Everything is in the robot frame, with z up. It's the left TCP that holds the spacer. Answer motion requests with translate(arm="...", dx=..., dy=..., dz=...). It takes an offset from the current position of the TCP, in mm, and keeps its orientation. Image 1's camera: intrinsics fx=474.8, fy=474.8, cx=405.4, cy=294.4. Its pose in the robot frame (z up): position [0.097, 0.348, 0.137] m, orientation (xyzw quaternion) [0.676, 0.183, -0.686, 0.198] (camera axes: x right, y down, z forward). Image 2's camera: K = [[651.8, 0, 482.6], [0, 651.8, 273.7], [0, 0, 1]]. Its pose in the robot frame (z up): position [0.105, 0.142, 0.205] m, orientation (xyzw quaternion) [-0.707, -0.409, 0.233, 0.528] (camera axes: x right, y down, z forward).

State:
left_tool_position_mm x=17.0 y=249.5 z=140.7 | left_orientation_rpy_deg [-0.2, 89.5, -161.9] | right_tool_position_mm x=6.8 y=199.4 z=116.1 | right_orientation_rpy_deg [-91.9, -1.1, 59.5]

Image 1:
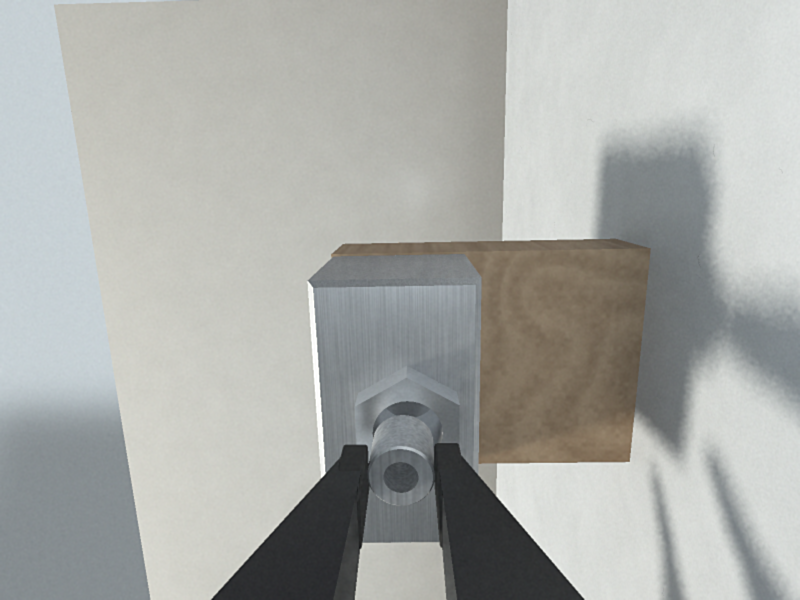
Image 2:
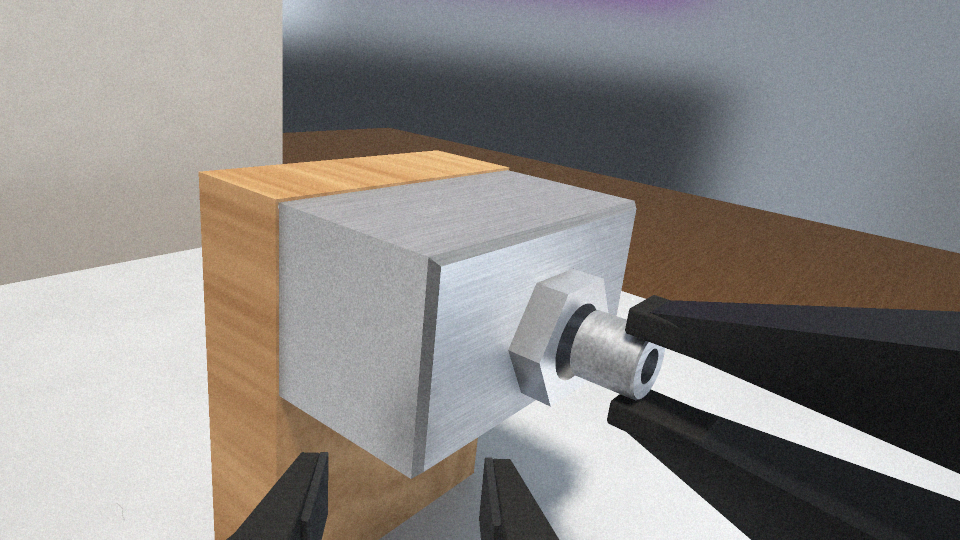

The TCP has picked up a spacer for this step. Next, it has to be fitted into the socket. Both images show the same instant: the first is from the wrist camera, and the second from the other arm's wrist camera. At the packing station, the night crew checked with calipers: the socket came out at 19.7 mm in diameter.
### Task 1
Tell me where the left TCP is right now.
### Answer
x=17.0 y=249.5 z=140.7
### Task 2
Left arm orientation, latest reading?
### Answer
[-0.2, 89.5, -161.9]
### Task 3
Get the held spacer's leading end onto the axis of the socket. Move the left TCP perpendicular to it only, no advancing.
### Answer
translate(arm="left", dx=-0.2, dy=0.8, dz=-1.2)
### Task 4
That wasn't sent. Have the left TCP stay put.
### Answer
translate(arm="left", dx=0.0, dy=0.0, dz=0.0)
